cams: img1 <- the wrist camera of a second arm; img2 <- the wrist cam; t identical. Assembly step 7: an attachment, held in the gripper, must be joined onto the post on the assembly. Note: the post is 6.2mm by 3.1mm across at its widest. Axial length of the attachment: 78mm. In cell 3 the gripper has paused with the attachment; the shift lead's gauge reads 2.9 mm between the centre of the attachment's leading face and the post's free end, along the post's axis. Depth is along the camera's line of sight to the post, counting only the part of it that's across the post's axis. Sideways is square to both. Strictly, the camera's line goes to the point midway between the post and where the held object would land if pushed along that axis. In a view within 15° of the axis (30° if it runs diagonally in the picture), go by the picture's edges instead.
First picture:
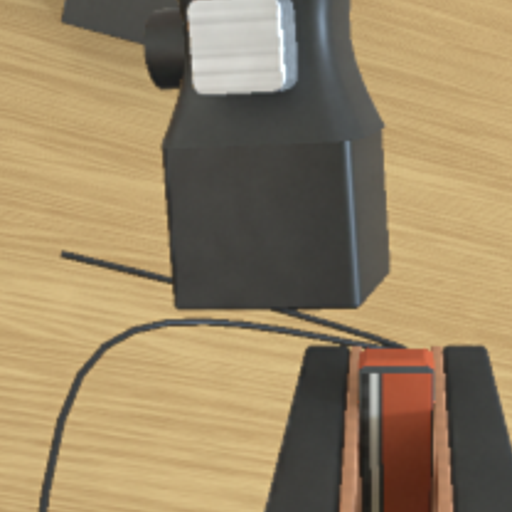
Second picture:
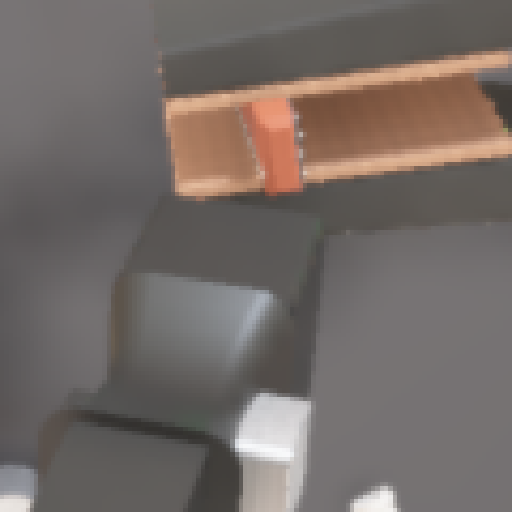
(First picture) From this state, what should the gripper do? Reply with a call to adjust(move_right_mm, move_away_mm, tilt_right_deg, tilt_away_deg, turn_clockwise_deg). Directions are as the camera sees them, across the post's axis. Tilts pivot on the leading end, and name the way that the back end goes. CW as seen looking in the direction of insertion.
adjust(9.0, -5.5, 2, -19, -11)
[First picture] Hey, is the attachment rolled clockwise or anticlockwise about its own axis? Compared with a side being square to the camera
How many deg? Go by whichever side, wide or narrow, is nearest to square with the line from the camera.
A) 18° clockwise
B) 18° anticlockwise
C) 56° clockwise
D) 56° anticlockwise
A
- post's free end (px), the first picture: (396, 354)
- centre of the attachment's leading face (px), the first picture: (287, 291)
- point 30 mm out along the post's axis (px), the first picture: (396, 5)
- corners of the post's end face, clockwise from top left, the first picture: (365, 347), (426, 347), (427, 361), (365, 361)
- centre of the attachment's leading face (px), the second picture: (236, 293)
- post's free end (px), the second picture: (282, 157)
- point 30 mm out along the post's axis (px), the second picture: (349, 327)
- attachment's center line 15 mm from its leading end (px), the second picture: (191, 399)
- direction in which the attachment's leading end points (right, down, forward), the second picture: [0.32, -0.48, 0.82]
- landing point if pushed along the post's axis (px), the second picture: (232, 278)
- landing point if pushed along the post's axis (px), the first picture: (288, 319)
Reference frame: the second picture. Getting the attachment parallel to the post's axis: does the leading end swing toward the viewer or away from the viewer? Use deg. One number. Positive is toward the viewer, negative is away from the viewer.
0
